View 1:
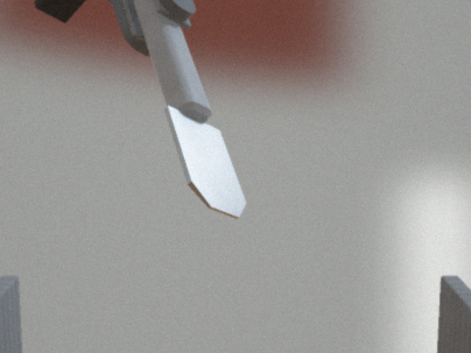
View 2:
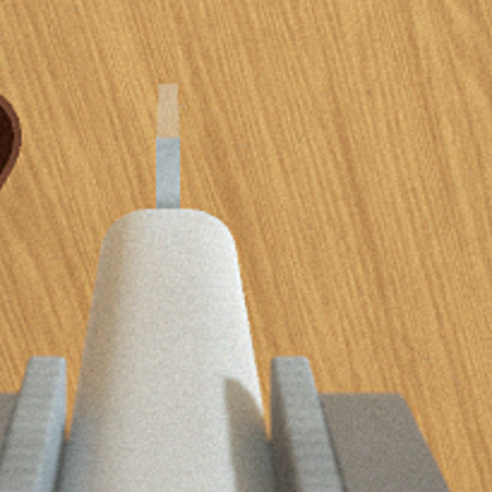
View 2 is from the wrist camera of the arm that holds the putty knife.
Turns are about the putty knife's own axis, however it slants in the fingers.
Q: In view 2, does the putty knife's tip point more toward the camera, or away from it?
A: Away

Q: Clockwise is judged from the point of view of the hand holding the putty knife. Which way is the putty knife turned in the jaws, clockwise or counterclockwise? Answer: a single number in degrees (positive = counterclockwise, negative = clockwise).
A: 0

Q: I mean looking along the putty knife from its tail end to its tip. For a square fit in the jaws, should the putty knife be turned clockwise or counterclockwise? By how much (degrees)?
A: 0°
